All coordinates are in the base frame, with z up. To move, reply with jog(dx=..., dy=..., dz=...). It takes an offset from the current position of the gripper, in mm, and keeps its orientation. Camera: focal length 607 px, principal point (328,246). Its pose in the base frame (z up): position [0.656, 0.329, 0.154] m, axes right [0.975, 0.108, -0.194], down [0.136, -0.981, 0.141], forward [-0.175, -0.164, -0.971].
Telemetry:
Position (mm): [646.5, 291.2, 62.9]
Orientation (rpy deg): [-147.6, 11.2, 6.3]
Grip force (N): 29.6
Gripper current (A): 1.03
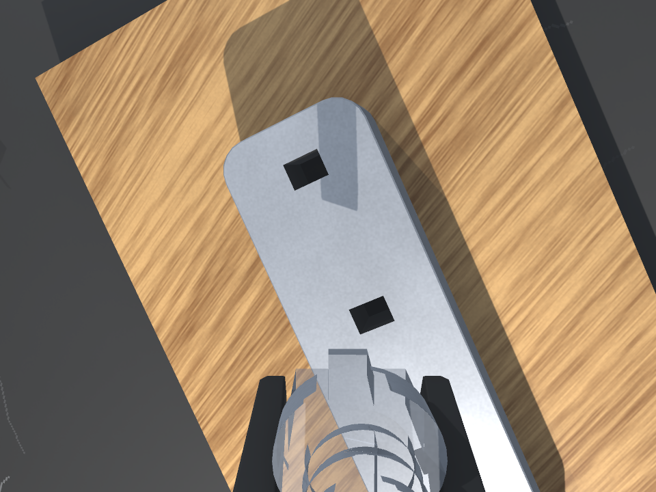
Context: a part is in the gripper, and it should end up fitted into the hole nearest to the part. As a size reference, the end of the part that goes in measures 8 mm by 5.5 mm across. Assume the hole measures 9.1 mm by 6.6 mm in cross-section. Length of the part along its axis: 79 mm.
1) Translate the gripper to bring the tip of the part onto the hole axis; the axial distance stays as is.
jog(dx=1.9, dy=5.0, dz=0.0)
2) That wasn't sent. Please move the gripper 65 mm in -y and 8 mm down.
jog(dx=0.0, dy=-65.0, dz=-8.0)
